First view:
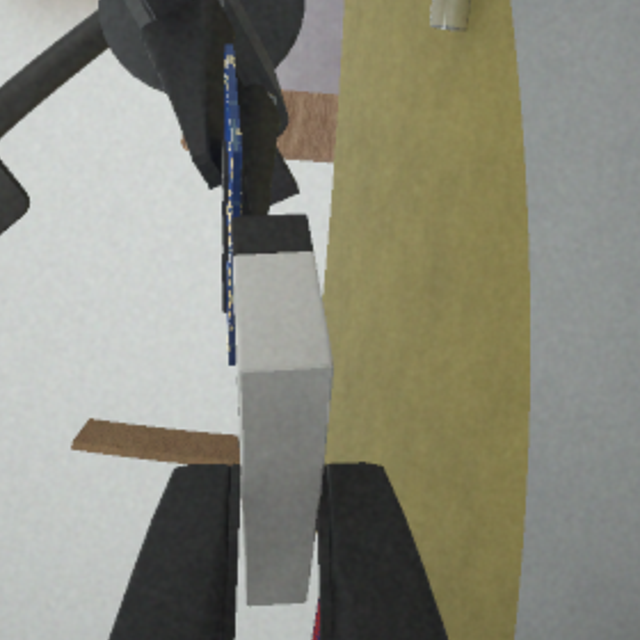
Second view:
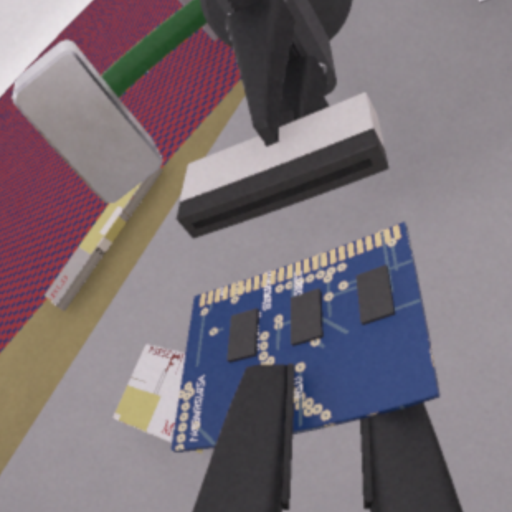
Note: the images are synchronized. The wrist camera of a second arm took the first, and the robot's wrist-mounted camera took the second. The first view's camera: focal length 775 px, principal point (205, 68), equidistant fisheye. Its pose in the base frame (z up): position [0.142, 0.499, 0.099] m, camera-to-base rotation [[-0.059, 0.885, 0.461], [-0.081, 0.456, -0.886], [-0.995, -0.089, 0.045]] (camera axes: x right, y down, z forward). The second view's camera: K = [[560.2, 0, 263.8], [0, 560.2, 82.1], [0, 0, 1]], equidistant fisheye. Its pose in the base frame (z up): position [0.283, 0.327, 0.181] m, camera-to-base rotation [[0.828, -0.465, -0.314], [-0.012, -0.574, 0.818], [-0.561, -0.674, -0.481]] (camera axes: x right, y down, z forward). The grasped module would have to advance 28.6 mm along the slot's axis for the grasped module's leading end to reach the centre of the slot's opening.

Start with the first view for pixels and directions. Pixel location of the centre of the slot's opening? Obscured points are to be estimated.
(268, 371)
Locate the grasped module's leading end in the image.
(234, 272)
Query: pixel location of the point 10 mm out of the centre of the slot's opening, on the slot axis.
(264, 321)
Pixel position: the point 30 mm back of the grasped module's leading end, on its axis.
(229, 173)
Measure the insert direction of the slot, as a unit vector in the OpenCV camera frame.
[0.01, 0.46, -0.89]
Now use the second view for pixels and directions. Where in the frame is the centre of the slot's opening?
(278, 197)
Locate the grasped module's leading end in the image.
(294, 265)
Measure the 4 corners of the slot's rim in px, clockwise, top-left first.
(190, 223), (369, 158), (373, 165), (196, 229)
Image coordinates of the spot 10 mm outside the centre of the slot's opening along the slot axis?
(277, 224)
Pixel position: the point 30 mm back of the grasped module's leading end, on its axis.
(293, 389)
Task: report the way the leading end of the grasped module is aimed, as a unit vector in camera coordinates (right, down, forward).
[0.04, -0.51, 0.86]
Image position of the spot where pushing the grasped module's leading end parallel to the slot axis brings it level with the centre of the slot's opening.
(293, 178)
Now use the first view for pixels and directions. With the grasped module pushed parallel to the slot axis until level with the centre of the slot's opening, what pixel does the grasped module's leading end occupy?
(241, 400)
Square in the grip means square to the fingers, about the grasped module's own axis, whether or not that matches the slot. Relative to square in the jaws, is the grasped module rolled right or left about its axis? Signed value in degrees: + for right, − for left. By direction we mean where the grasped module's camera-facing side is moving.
+26
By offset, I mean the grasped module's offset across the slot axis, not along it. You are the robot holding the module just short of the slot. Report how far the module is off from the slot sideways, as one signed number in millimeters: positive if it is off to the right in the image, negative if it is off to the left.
-4 mm
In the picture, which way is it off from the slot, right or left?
left
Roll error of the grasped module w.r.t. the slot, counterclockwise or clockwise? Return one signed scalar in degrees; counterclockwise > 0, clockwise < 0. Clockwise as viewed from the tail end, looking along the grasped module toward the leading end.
+2
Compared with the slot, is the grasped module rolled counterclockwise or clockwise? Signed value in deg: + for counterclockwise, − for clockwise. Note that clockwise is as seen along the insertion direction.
+2
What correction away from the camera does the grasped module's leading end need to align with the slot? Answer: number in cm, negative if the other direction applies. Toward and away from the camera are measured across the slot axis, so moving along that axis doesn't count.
-0.6
